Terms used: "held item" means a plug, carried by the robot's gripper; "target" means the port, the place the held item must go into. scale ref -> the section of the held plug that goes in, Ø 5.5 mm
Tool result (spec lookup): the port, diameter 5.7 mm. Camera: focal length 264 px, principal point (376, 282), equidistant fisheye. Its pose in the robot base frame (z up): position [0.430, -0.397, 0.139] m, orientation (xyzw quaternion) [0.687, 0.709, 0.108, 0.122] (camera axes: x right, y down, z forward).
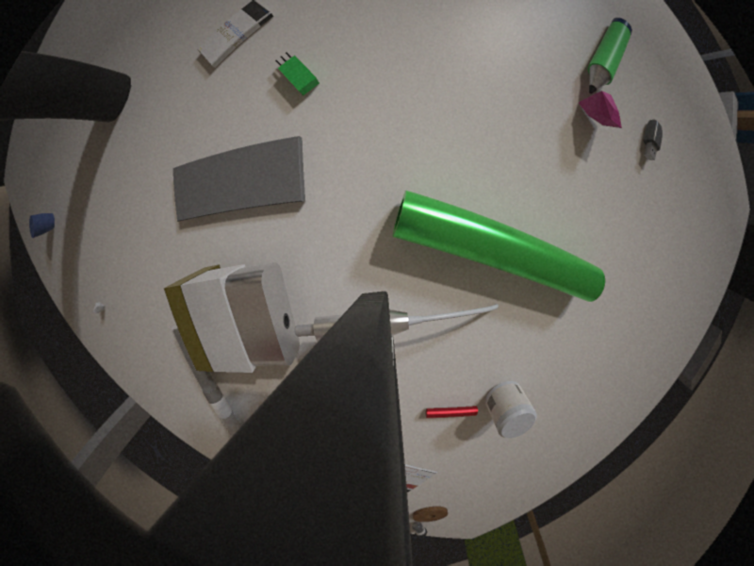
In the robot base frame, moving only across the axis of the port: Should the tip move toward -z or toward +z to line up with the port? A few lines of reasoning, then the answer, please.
Move toward the bottom of the picture ≈ -5.2 mm, along [0.89, 0.14, 0.44]
Move further from the camera ≈ 7.7 mm, along [0.43, 0.07, -0.90]
z: -5.2 × 0.44 + 7.7 × -0.9 = -9.2 mm
Answer: -z
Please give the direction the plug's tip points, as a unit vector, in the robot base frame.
[0.16, -0.99, -0.01]
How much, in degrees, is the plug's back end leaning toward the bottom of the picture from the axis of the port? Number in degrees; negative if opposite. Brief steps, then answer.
Tip at (295, 331)
50 mm back along its center line: (402, 321)
If it were straight, that would be at (402, 320)
The difference has a component of 0.6 px toward the bottom of the picture
At about 2.26 px/mm, that's 0.6 / 2.26 = 0.3 mm
Its back end leans asin(0.3 / 50) = 0° that way
Answer: 0
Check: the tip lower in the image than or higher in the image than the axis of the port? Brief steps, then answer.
Tip at (295, 331), port at (286, 321)
Gap along the axis ≈ 7.9 mm
Pushed straight in, it lands at (281, 332)
Its miss has a component of 10.6 px toward the bottom of the picture
Scale that way ≈ 2.02 px/mm
Offset = 10.6 / 2.02 = 5.2 mm
Answer: lower
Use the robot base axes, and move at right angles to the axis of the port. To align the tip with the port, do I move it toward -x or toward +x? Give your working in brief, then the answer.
Move toward the bottom of the picture ≈ -5.2 mm, along [0.89, 0.14, 0.44]
Move further from the camera ≈ 7.7 mm, along [0.43, 0.07, -0.90]
x: -5.2 × 0.89 + 7.7 × 0.43 = -1.3 mm
Answer: -x
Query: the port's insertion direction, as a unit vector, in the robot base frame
[0.16, -0.99, 0.00]
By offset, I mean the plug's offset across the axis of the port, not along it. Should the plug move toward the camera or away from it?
away
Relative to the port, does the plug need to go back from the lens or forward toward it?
Back from the lens, 7.7 mm.
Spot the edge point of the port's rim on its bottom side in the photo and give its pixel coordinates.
(287, 326)
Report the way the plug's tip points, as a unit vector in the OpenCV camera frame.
[-0.99, 0.11, 0.08]
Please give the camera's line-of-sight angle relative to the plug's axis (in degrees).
67°
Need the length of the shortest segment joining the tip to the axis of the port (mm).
9.3 mm
